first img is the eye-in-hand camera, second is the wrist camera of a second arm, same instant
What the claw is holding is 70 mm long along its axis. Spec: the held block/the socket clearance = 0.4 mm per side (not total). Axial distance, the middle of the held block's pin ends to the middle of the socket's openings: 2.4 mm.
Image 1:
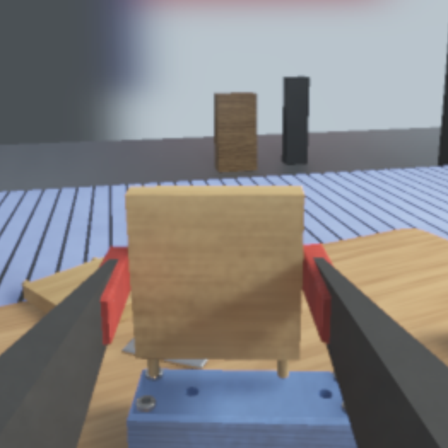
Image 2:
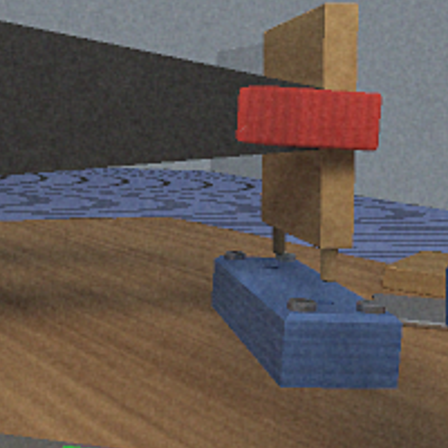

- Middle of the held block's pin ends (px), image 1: (218, 375)
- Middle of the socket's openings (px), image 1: (258, 392)
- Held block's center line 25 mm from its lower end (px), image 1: (216, 313)
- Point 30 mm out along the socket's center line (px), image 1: (258, 313)
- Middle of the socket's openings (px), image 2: (294, 283)
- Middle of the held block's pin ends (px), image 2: (300, 265)
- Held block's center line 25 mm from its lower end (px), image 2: (302, 179)
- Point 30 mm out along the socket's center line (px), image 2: (302, 172)
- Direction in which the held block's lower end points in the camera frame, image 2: [0.00, 1.00, 0.10]
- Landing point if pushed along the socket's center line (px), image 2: (300, 273)
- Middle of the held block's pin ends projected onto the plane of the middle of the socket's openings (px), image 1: (218, 381)
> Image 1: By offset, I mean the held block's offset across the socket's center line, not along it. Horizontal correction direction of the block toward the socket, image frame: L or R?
R
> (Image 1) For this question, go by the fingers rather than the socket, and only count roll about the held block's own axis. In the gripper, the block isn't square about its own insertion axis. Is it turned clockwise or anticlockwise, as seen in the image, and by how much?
clockwise, 2°
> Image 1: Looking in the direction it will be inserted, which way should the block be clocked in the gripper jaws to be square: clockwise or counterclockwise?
Counterclockwise
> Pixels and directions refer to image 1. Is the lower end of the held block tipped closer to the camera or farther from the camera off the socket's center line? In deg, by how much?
3° farther
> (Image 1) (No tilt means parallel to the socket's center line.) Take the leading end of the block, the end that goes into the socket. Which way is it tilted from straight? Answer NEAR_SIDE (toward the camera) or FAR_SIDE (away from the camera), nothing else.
FAR_SIDE
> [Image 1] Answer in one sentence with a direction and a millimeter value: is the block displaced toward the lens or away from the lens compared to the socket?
It is displaced 6 mm away from the lens.
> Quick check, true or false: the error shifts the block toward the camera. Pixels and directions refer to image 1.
False
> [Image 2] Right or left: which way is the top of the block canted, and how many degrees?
Left, 3 degrees
